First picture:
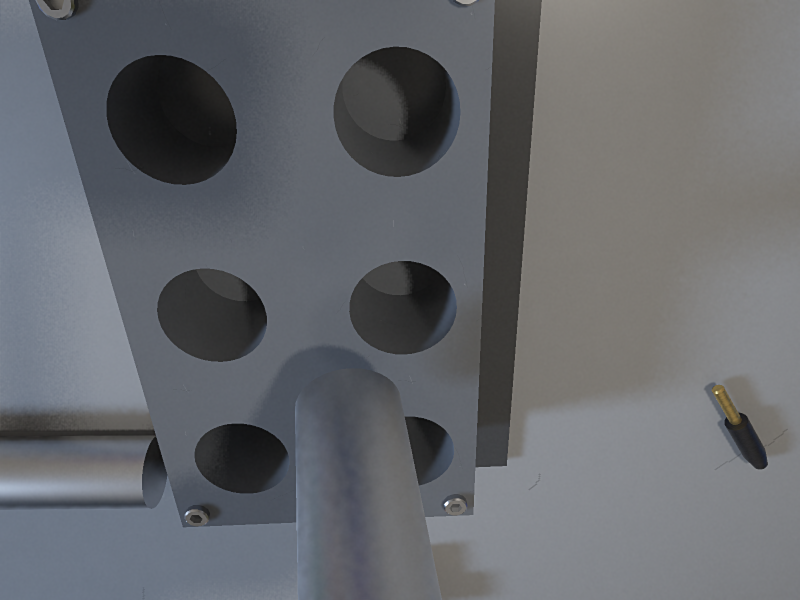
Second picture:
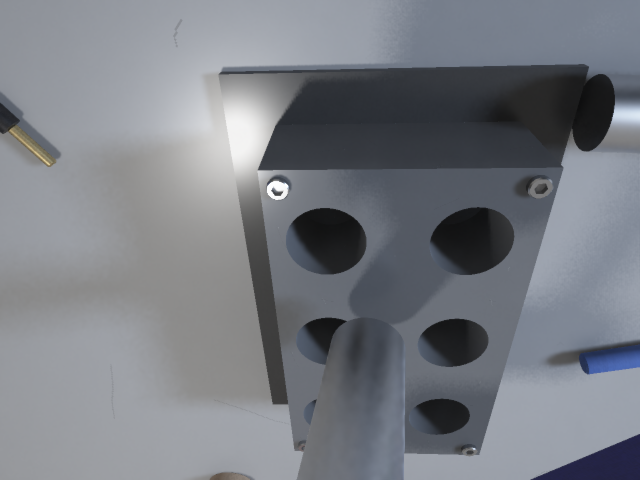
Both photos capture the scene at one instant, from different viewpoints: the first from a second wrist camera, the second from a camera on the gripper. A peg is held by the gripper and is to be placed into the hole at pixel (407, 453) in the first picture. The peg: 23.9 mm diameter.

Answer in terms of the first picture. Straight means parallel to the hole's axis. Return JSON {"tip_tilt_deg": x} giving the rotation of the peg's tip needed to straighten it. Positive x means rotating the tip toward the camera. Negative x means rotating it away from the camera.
{"tip_tilt_deg": -9}
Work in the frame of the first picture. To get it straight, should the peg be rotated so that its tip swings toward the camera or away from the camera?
Away from the camera
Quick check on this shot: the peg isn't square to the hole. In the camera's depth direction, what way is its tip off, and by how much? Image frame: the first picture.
Toward the camera, 9°
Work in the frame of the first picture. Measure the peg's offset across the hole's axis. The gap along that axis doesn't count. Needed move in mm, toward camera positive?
-29.2 mm
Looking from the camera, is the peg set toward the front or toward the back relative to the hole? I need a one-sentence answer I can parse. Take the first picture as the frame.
It is set toward the front.
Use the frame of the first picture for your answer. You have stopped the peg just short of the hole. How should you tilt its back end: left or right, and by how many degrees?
Left, 7°
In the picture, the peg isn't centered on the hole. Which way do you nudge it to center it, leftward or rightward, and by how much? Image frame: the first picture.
Rightward, 14.6 mm
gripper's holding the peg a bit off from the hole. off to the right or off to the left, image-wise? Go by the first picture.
to the left
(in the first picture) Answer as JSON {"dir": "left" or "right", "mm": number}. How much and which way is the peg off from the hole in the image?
{"dir": "left", "mm": 14.6}
